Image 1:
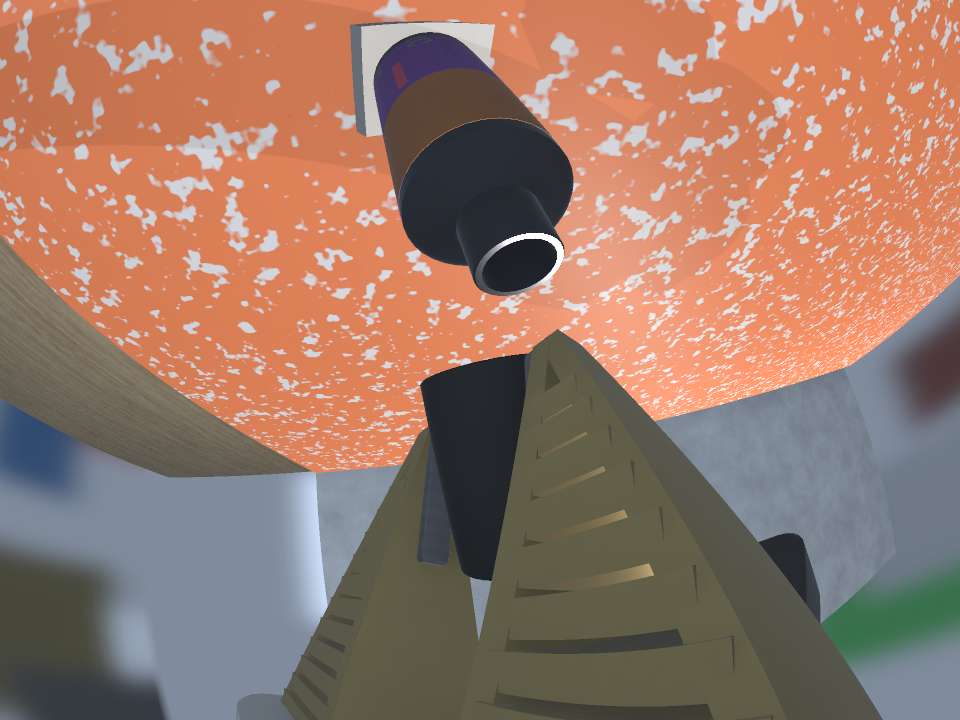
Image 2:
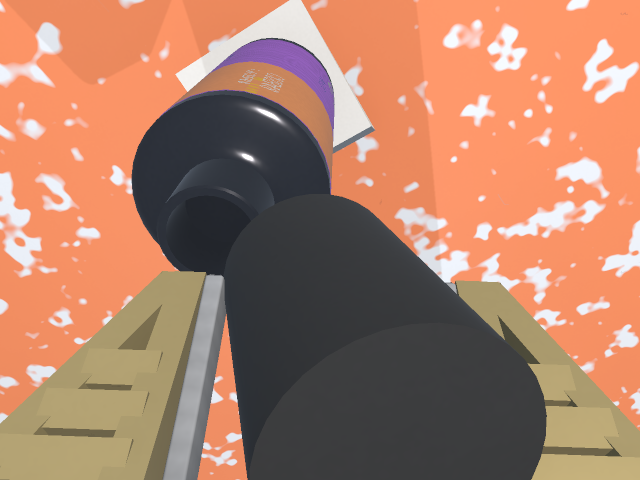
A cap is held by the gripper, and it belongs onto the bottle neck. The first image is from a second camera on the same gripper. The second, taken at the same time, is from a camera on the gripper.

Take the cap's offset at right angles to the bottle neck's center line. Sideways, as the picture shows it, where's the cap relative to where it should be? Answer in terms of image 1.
Too far left

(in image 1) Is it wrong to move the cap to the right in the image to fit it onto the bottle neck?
No

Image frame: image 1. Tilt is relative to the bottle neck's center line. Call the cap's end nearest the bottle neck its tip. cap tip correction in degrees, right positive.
-7

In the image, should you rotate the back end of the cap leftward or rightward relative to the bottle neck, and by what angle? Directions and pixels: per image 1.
Rightward, 7°

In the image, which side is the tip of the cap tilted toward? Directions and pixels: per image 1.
Right

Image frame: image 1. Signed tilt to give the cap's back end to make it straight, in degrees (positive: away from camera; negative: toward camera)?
-14°

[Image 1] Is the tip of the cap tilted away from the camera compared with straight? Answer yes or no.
no

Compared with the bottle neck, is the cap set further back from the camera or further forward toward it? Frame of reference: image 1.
Further back

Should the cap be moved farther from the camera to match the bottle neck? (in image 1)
No

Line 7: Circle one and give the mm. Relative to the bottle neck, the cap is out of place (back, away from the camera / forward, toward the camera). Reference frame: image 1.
Back, away from the camera, 8.9 mm
